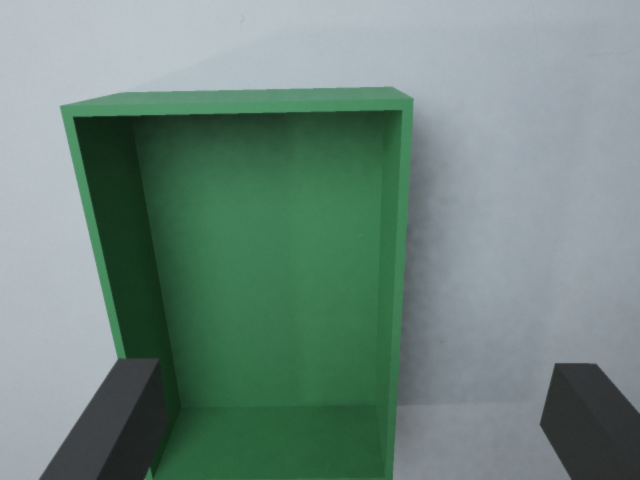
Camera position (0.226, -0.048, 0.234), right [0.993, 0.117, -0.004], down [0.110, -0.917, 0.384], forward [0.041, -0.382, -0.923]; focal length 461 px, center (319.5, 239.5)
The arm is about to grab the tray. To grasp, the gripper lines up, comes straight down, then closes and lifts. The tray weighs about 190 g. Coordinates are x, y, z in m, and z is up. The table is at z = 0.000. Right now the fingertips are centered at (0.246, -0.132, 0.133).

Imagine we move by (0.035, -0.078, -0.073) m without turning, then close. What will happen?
The fingers miss it, and close on air.

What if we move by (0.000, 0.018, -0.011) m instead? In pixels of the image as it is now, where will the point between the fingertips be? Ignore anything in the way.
(362, 308)

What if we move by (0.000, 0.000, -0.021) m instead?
(350, 342)

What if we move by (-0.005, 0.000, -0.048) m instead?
(333, 297)

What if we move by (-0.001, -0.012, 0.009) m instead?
(345, 448)

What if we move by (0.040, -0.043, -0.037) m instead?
(435, 422)

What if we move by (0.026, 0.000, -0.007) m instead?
(442, 380)

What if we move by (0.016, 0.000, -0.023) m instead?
(401, 344)
